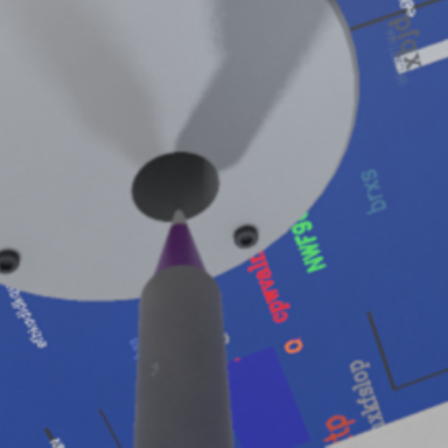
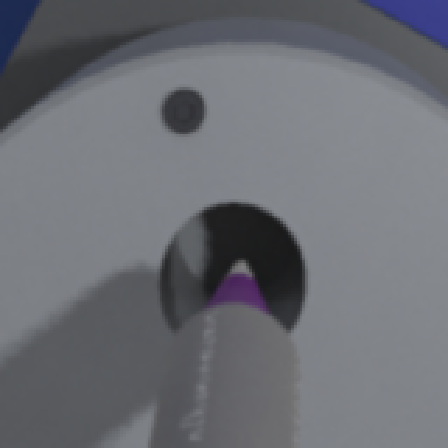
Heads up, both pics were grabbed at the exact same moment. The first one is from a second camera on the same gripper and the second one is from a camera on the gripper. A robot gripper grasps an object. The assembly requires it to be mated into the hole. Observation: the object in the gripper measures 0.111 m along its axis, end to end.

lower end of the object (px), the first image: [178, 212]
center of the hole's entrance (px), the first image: [175, 187]
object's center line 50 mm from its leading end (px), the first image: [182, 387]
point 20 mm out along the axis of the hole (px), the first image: [184, 257]
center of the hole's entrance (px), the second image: [232, 282]
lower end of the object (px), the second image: [241, 267]
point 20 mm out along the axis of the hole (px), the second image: [229, 318]
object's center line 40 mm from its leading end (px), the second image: [226, 427]
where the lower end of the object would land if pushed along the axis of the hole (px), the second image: [241, 260]
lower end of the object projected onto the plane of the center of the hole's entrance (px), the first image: [176, 197]
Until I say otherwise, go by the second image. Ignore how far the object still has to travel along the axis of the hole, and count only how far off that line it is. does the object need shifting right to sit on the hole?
no
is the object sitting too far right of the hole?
yes
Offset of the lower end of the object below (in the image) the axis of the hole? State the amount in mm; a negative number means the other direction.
-3
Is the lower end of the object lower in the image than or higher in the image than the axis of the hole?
higher
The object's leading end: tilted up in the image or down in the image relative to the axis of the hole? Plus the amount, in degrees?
up, 11 deg
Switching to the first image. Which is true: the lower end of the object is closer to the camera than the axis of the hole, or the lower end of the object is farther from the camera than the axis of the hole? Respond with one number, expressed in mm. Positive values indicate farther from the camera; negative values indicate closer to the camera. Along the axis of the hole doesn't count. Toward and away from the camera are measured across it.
3
